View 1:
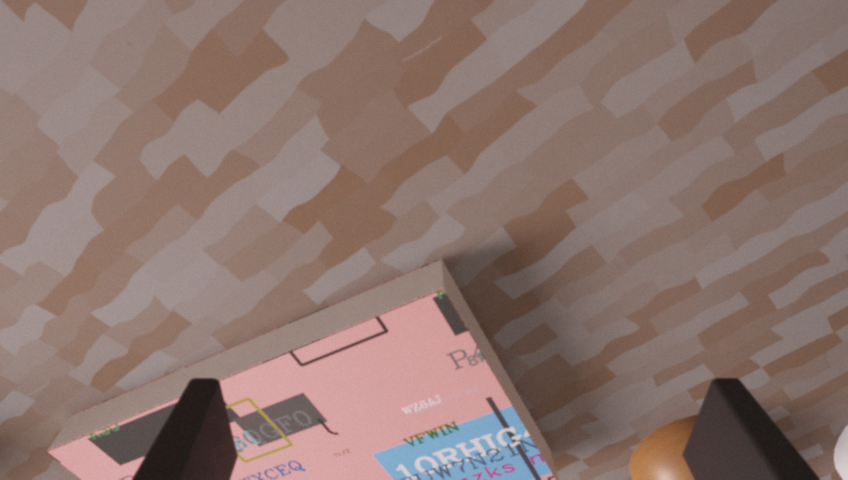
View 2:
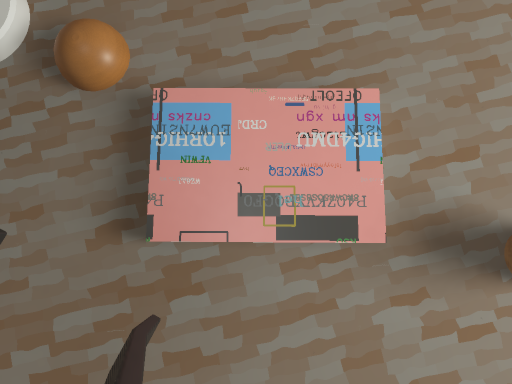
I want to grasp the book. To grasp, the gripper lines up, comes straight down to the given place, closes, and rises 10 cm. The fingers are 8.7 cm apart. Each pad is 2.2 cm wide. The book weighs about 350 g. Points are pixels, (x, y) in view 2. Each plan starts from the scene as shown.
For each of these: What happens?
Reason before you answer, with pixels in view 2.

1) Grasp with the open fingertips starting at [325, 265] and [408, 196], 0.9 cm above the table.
Way in: clear.
The fingers overlap it by 1.1 cm from their tips.
They meet a corner or a slope.
That's too steep for friction to hold.
Answer: It slips out as the fingers close.

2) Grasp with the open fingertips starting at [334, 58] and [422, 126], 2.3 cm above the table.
Way in: clear.
Between the pads: nothing. They close 0.3 cm short of it.
Answer: The fingers miss it, and close on air.
